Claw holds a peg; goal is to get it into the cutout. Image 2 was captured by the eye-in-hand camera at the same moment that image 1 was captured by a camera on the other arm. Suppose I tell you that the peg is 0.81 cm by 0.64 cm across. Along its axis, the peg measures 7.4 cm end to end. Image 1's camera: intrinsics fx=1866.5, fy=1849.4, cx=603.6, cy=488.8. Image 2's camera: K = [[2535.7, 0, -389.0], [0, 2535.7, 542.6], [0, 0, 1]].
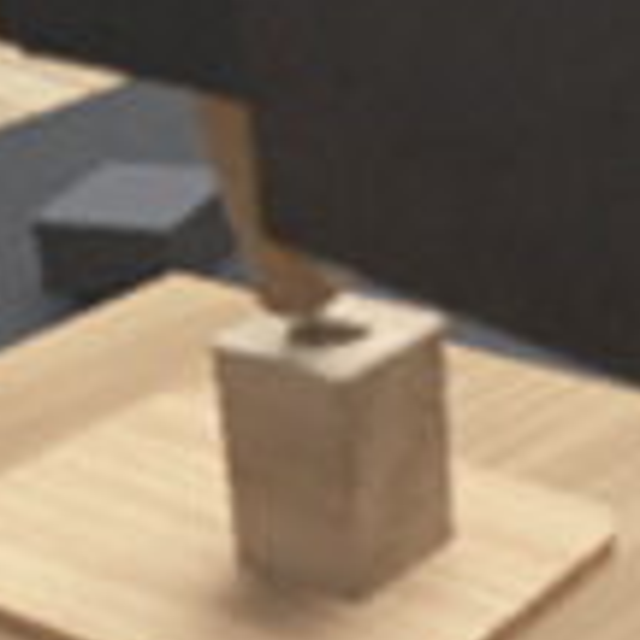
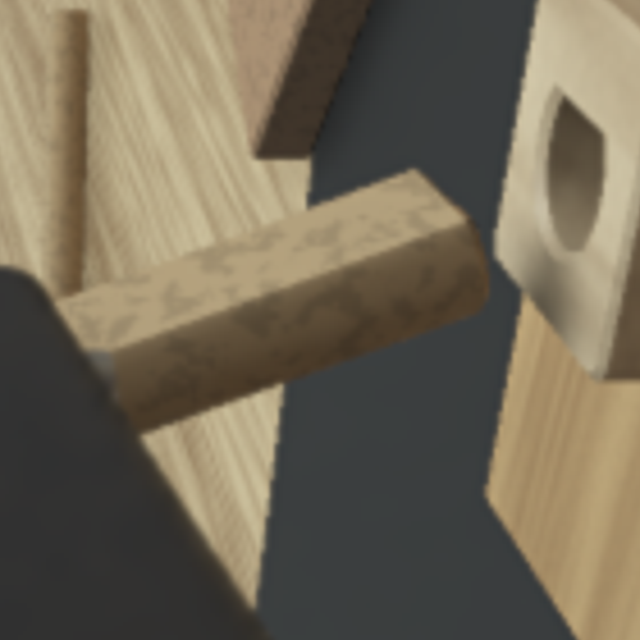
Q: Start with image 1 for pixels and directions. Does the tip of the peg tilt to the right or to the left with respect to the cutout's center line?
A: right
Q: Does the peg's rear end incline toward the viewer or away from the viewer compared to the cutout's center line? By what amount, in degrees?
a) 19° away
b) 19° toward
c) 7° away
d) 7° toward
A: b
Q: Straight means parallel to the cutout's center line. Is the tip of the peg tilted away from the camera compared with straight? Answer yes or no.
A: yes
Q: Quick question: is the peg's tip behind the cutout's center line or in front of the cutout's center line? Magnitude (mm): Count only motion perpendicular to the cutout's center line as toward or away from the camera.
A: in front, 3 mm
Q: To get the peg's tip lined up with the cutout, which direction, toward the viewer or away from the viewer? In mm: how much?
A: away, 3 mm
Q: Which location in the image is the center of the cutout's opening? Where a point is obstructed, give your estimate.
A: (327, 328)
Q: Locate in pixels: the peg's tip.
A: (301, 292)
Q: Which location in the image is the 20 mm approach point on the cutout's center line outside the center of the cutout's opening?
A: (310, 122)
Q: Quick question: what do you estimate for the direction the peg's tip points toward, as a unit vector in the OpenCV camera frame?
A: [0.11, 0.66, 0.74]
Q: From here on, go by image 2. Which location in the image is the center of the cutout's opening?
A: (568, 165)
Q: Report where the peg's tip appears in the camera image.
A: (456, 232)
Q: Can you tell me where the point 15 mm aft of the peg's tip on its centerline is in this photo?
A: (162, 340)
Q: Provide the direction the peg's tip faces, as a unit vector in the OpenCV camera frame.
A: [0.94, -0.34, -0.09]
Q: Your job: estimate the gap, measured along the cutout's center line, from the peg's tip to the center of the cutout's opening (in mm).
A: 5 mm
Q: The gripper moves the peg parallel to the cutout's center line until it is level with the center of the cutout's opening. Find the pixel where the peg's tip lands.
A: (556, 232)
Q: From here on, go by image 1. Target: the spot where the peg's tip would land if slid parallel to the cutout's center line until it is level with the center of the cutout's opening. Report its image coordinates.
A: (305, 341)
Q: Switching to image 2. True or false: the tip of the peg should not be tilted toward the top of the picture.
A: True
